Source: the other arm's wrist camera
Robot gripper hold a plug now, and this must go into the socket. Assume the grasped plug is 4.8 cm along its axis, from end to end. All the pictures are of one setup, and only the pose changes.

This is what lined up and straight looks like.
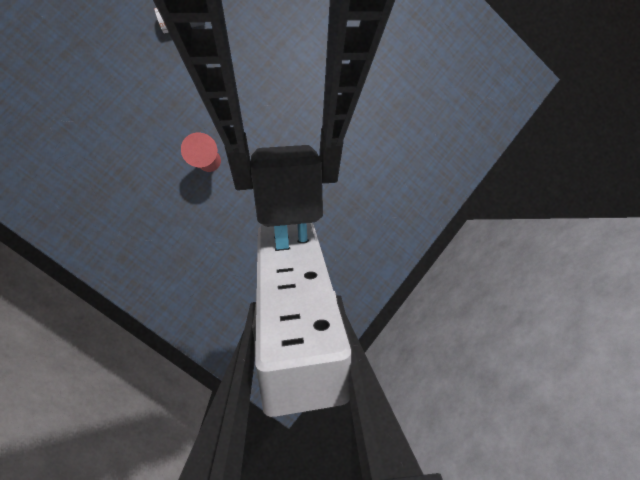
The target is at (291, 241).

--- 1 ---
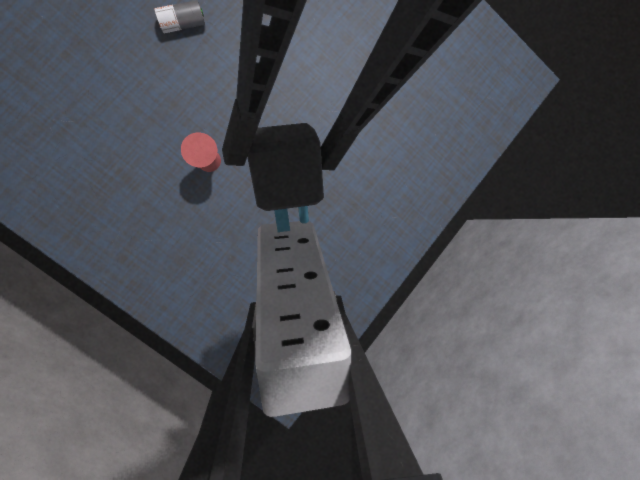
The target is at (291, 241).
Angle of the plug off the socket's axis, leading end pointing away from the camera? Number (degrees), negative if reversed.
6
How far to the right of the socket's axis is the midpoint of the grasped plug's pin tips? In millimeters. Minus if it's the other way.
1
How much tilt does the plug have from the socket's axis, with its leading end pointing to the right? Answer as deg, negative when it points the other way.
3
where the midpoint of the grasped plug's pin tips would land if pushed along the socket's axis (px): (294, 240)
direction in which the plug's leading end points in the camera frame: [0.05, 0.83, 0.55]

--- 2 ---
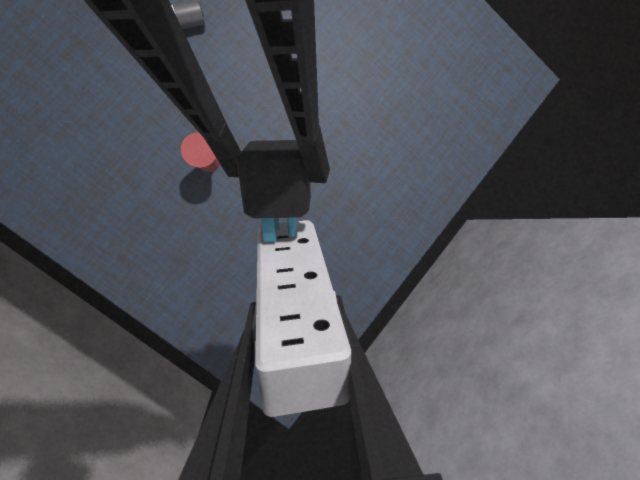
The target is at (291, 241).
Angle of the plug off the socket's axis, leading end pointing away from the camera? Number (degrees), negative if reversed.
0
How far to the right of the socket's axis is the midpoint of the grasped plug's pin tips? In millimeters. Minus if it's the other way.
-5
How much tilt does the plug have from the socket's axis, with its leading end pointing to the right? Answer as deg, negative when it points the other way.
0
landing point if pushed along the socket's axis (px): (282, 239)
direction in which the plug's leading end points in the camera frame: [0.02, 0.89, 0.45]

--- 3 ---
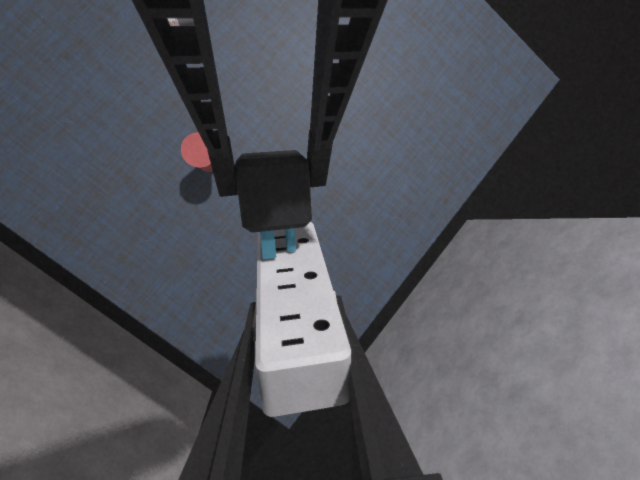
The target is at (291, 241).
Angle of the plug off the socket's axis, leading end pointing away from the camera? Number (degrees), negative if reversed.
-8
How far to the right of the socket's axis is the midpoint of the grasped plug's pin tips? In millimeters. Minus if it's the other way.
-7
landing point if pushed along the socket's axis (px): (279, 253)
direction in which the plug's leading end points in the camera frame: [0.04, 0.94, 0.33]

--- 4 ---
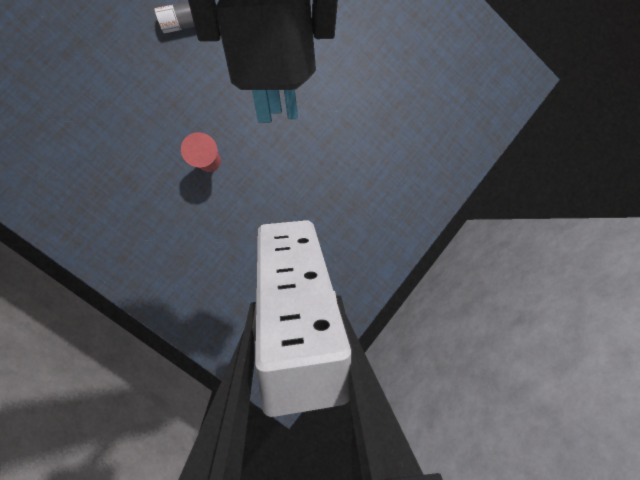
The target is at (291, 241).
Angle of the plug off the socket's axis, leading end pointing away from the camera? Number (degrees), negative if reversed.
8
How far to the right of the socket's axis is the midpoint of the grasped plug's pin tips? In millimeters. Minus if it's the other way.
-1
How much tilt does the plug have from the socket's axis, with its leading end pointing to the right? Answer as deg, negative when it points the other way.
4
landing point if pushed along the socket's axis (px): (290, 237)
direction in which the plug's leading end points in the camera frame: [0.07, 0.81, 0.58]

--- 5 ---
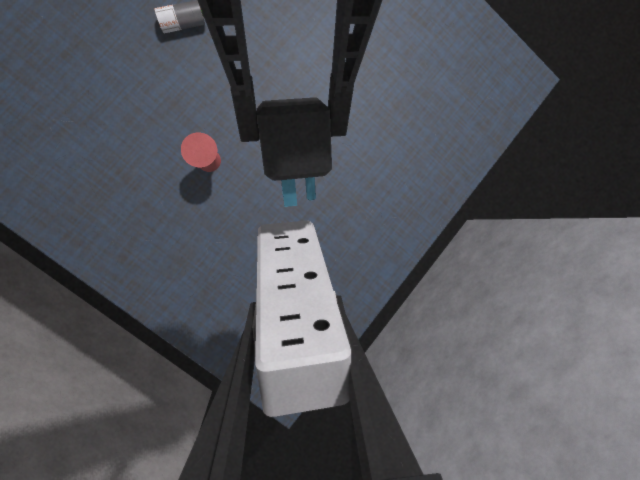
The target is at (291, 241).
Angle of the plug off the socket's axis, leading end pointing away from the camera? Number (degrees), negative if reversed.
0
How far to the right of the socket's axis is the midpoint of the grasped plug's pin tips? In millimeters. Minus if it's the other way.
6
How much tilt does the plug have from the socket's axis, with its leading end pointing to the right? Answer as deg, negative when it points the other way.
1
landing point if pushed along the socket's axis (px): (302, 237)
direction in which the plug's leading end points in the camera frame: [0.04, 0.89, 0.46]

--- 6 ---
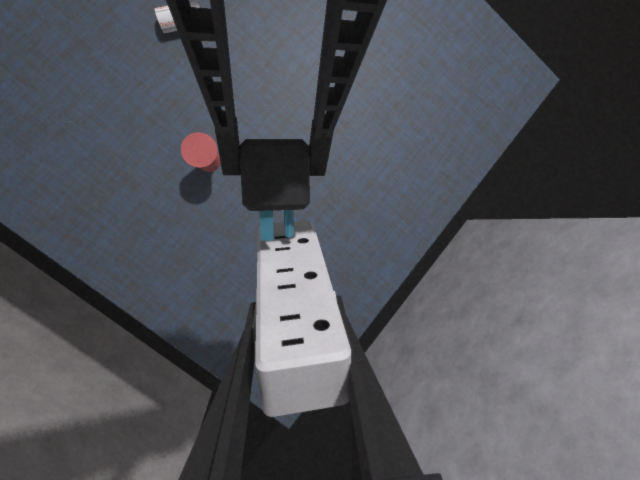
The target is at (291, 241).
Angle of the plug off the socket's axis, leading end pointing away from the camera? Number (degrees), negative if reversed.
-15
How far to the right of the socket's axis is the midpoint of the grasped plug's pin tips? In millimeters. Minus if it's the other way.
-7
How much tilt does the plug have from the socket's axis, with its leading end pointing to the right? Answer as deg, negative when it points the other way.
-3
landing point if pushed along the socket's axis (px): (278, 246)
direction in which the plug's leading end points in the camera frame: [0.01, 0.98, 0.20]

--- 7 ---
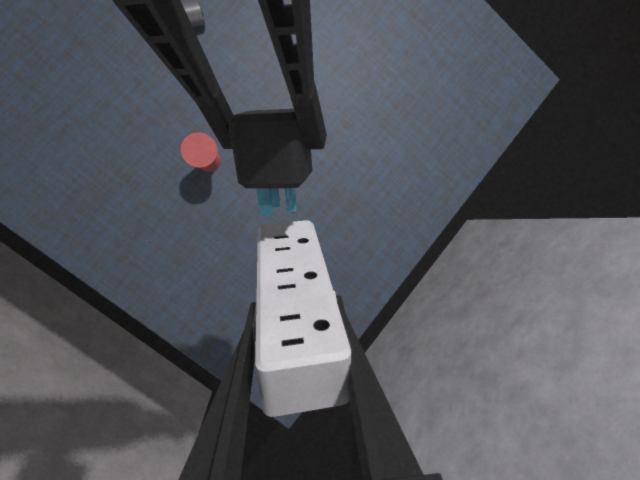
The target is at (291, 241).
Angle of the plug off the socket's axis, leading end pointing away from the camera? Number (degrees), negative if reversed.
-4
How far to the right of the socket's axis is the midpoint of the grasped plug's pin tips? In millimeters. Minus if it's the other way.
-4
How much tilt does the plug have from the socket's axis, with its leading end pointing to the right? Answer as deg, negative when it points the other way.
1
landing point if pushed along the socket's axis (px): (283, 243)
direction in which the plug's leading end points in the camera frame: [0.05, 0.92, 0.39]
